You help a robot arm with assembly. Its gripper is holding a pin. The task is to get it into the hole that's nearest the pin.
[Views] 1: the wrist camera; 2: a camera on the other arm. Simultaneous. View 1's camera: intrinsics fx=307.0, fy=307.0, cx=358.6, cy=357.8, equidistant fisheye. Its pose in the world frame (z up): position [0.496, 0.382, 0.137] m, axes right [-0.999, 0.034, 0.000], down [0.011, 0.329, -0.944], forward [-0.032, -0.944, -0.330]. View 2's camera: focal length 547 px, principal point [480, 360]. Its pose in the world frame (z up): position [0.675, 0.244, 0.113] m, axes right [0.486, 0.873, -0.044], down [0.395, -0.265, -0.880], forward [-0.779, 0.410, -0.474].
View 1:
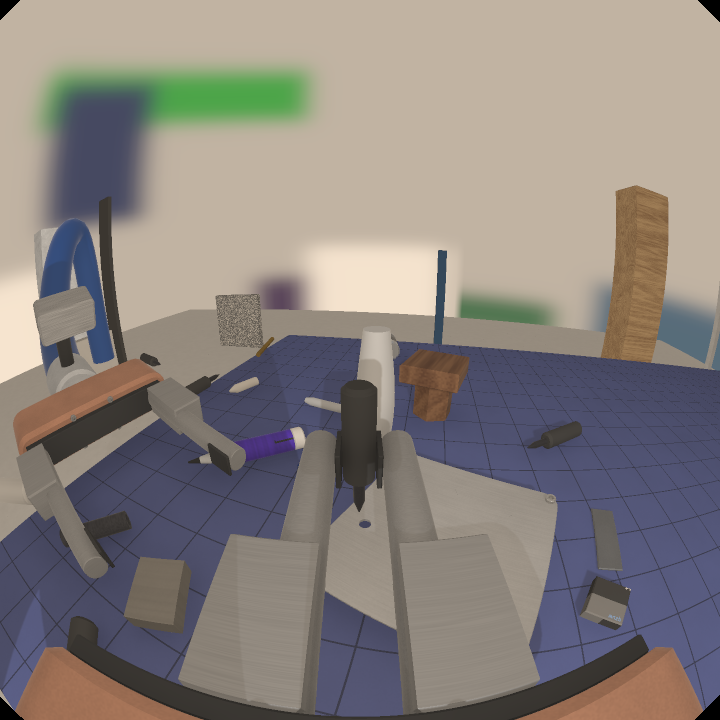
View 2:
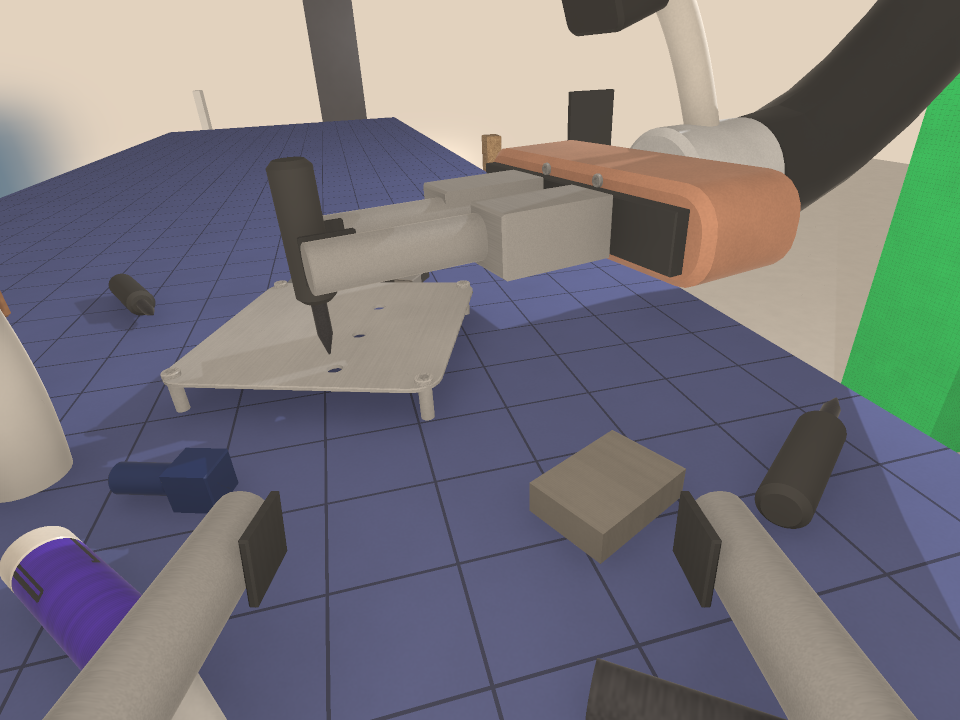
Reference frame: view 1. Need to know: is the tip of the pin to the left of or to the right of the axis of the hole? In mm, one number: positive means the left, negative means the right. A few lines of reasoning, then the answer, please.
Lower end at [359, 511], hole at [365, 523]
Gap along the axis ≈ 8.0 mm
Pushed straight in, it lands at [359, 521]
Its miss has a component of 5.8 px to the left
Scale that way ≈ 2.01 px/mm
Offset = 5.8 / 2.01 = 2.9 mm
=> 2.9
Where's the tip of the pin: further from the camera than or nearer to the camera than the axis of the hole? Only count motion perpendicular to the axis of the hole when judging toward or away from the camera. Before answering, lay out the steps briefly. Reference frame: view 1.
View 1: lower end at [359, 511], hole at [365, 523]
View 2: lower end at [329, 353], hole at [334, 368]
Let g be the gap along the axis, d the offset away from view 1's camera, and s the offset to the right in view 1
s ≈ -2.9 mm
In view 1 it looks 6.0 mm out along the axis: 0.64 g + 0.77 d + 0.01 s = 6.0
In view 2 it looks 5.7 mm out along the axis: 0.89 g - 0.07 d + 0.46 s = 5.7
Solving: g = 8.0 mm, d = 1.2 mm
=> further
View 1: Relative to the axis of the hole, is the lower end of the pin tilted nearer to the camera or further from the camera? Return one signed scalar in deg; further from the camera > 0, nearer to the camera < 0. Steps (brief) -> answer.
If it were straight, the pin would be seen about 42° from end-on
It's seen about 43° from end-on
Its rear end leans 43 - 42 = 1° further from the camera, so its lower end points nearer to the camera
=> -1
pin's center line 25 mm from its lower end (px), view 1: [359, 473]
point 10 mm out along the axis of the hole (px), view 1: [365, 510]
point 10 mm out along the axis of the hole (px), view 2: [330, 344]
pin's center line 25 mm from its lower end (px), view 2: [315, 289]
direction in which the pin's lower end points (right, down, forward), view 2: [0.06, 0.88, 0.48]
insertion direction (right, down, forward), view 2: [0.04, 0.88, 0.47]
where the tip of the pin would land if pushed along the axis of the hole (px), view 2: [333, 372]
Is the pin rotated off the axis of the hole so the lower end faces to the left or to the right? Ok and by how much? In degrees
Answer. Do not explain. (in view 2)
right, 1 degree
